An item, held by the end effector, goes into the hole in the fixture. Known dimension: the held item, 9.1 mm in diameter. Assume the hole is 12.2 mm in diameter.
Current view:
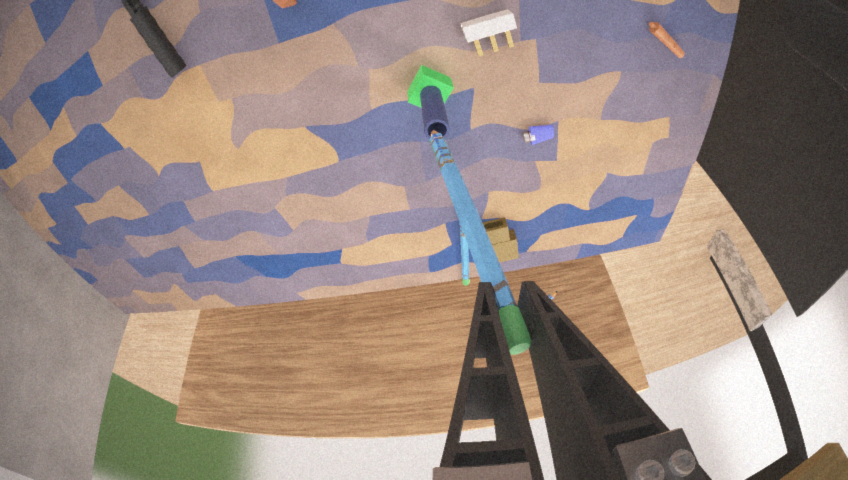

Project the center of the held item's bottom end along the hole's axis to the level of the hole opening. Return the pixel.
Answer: (432,127)

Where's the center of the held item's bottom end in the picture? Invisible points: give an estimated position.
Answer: (432,130)

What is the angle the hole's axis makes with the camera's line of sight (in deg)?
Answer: 33 degrees

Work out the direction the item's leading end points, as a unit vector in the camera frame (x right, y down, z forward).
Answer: [-0.17, -0.66, 0.73]

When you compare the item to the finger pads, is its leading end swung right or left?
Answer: Left

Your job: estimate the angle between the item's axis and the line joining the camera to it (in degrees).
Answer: 28 degrees

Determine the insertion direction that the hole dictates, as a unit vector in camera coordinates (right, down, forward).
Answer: [-0.07, -0.74, 0.67]

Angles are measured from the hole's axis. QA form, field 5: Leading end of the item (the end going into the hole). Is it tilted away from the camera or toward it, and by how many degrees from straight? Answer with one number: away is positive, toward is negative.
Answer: 5°

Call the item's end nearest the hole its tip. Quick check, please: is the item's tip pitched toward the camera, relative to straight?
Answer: No

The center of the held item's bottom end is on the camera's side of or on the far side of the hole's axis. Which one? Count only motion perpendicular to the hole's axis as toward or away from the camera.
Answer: Camera's side

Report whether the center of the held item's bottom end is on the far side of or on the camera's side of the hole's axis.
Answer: Camera's side

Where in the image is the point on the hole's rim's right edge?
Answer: (446,129)

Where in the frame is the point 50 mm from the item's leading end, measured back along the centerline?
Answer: (451,174)

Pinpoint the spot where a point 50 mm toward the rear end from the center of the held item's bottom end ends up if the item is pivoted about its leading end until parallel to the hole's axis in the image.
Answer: (441,183)

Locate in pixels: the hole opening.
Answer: (437,130)
